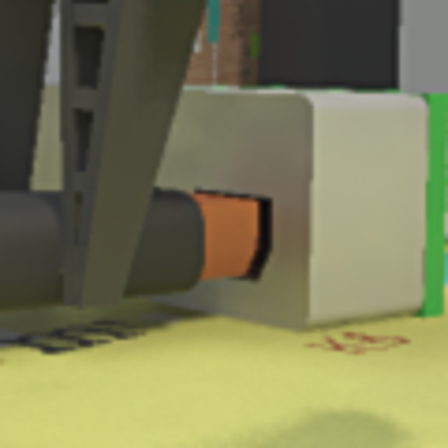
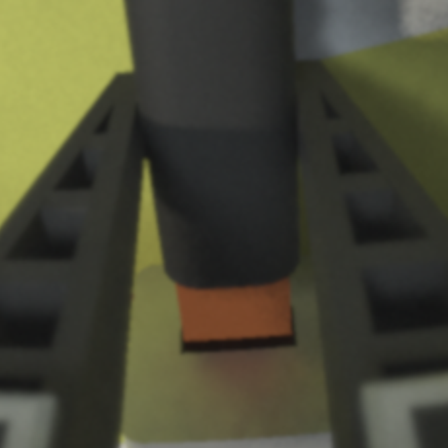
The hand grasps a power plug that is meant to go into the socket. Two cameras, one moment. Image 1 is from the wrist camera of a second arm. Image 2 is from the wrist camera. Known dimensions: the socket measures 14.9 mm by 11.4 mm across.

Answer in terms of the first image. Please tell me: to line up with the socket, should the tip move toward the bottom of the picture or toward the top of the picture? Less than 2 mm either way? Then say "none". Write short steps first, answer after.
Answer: Tip at (221, 233), socket at (231, 235)
Gap along the axis ≈ 2.1 mm
Pushed straight in, it lands at (231, 232)
Its miss has a component of 2.6 px toward the top of the picture
Scale that way ≈ 6.98 px/mm
Offset = 2.6 / 6.98 = 0.4 mm
Answer: none
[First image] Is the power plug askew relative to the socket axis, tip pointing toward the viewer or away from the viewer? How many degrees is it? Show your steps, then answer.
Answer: Tip at (221, 233)
30 mm back along its center line: (56, 246)
If it were straight, that would be at (57, 246)
The difference has a component of 0.5 px away from the viewer
At about 4.76 px/mm, that's 0.5 / 4.76 = 0.1 mm
Its back end leans asin(0.1 / 30) = 0° that way
Answer: 0 deg
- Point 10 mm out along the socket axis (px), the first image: (181, 239)
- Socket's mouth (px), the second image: (237, 318)
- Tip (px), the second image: (236, 310)
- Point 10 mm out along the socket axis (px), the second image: (232, 268)
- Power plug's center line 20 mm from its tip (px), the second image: (226, 200)
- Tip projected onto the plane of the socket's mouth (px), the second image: (237, 320)
